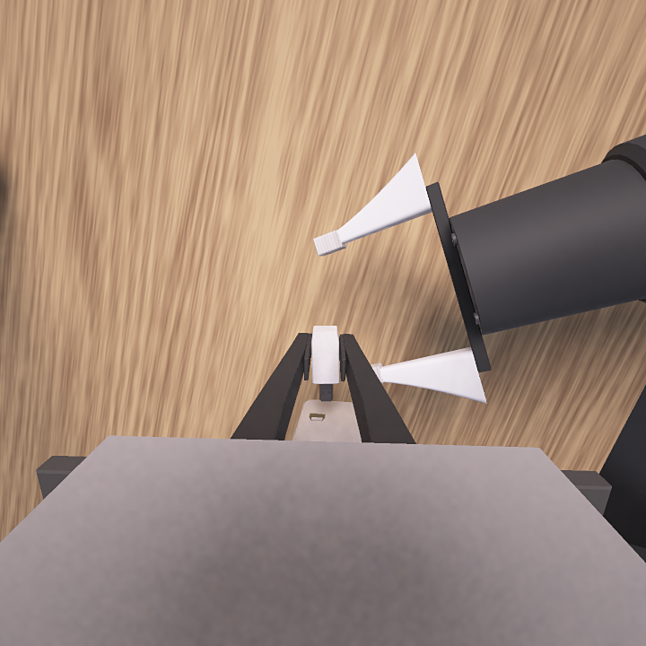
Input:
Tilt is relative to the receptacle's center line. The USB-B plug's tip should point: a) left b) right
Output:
a
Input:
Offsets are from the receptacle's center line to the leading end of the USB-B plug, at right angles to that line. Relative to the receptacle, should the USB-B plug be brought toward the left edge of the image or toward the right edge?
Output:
It should be brought toward the left edge.
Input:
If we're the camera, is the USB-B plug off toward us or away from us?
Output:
toward us
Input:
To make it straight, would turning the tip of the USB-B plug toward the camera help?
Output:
Yes
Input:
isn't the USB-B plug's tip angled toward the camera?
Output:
no
